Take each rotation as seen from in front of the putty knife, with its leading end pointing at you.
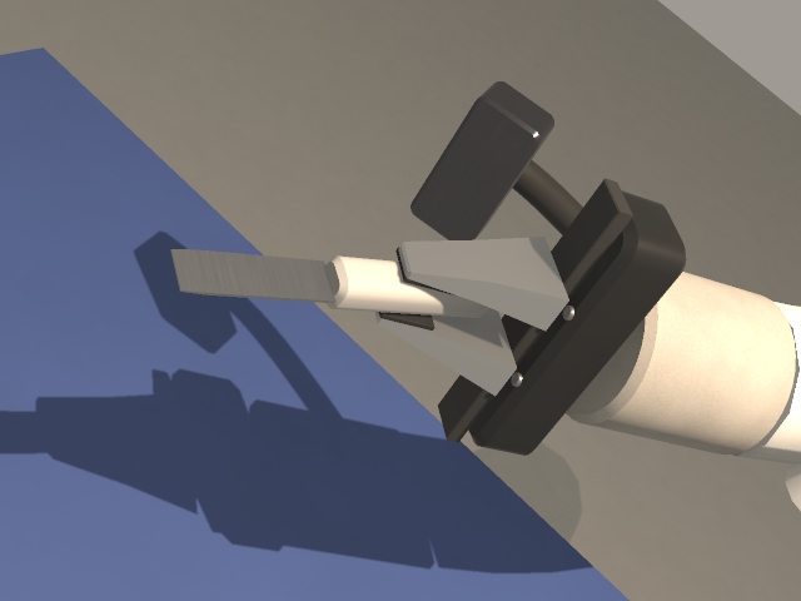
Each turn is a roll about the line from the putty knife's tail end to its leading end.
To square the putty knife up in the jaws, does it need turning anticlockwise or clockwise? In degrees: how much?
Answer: Anticlockwise, 11°

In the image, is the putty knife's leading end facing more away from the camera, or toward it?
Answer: Toward

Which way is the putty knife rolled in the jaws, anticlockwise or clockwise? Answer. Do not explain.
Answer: Clockwise
